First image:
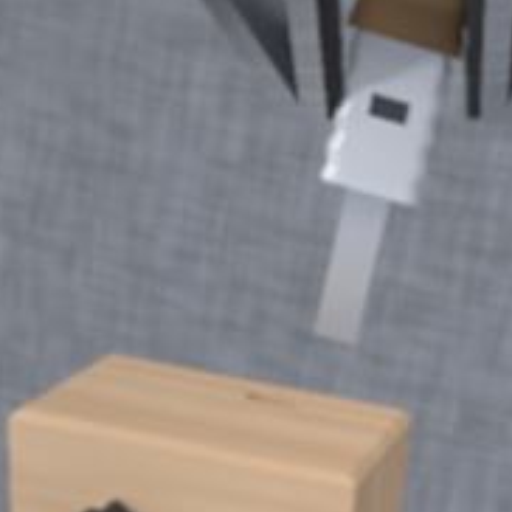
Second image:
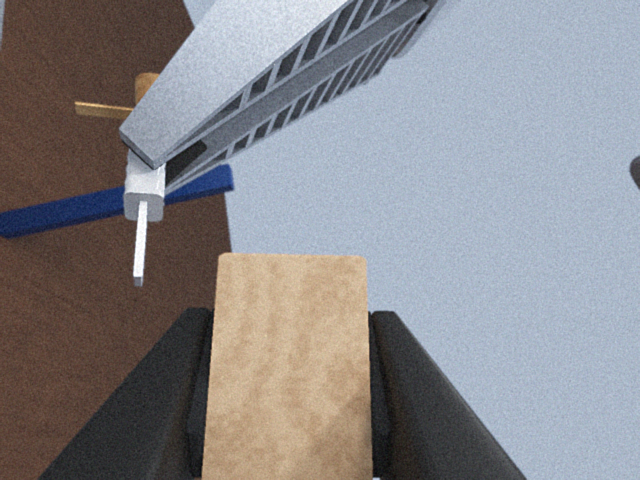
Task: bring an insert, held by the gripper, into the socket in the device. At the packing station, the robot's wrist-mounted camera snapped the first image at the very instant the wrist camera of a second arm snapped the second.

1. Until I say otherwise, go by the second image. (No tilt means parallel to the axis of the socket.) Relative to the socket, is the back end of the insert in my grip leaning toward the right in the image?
No
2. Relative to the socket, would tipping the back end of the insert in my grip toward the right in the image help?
Yes
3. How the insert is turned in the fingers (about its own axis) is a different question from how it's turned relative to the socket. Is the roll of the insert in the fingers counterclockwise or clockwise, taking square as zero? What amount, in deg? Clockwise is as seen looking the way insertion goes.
Counterclockwise, 1°
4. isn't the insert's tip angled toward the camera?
yes
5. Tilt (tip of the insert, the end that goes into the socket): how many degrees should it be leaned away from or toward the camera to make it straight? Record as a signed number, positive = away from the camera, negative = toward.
8°
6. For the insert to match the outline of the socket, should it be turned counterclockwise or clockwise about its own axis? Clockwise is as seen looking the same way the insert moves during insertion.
Clockwise
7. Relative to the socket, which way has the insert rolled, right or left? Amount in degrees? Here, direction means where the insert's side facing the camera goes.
Right, 13°
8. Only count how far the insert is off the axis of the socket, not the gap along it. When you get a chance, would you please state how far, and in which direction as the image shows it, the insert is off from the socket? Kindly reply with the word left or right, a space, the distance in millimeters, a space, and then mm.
left 19.6 mm
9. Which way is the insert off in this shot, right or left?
It's off to the left.
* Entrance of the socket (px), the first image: (272, 400)
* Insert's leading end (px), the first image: (334, 338)
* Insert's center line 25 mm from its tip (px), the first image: (400, 60)
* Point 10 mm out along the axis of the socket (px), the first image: (280, 280)
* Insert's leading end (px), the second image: (138, 281)
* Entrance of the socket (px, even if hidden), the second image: (261, 287)
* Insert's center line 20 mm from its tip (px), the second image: (146, 179)
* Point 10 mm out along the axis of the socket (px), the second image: (264, 230)
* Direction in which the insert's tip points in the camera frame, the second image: [0.09, 0.88, -0.47]
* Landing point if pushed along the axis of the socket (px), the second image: (137, 285)
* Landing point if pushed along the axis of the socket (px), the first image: (333, 345)
